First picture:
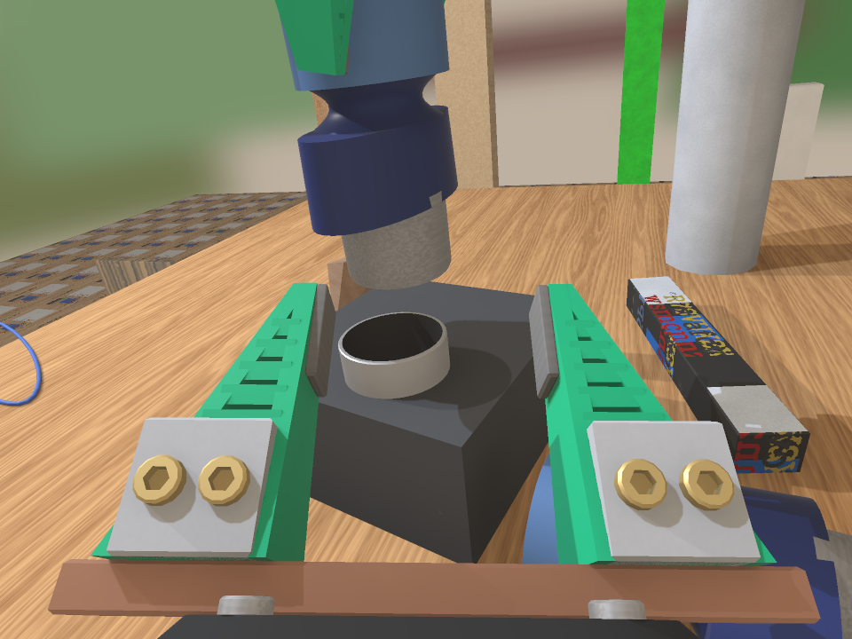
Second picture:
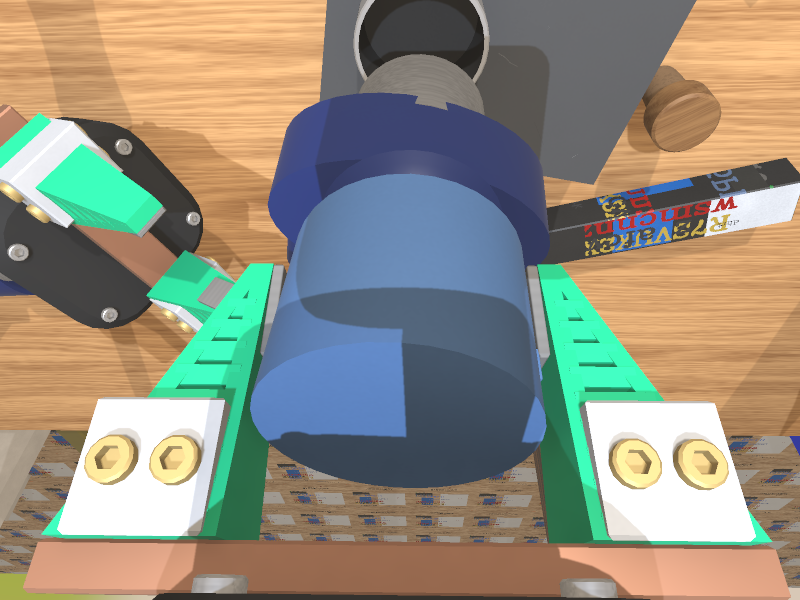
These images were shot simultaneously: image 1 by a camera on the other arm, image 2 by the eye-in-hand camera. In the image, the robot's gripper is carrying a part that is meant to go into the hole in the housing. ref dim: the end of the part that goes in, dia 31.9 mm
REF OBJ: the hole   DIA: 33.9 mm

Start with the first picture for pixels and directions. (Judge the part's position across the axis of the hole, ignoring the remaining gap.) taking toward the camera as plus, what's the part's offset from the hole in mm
+3.4 mm

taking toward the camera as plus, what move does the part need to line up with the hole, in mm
-3.4 mm

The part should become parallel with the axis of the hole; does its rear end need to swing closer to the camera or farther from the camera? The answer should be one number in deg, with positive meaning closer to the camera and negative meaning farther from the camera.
-2.1

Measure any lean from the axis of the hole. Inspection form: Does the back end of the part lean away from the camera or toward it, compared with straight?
The back end leans 2.1° toward the camera.

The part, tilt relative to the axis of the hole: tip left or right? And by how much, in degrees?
right, 0.8°
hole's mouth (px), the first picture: (392, 335)
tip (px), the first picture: (400, 268)
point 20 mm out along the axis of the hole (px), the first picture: (384, 279)
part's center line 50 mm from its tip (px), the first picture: (374, 94)
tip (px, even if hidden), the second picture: (419, 116)
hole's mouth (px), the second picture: (421, 48)
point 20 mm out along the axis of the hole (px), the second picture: (421, 82)
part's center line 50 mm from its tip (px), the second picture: (409, 255)
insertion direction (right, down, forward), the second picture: [0.02, -0.74, 0.67]
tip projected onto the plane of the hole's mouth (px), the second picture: (418, 72)
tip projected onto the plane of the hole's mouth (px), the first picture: (409, 337)
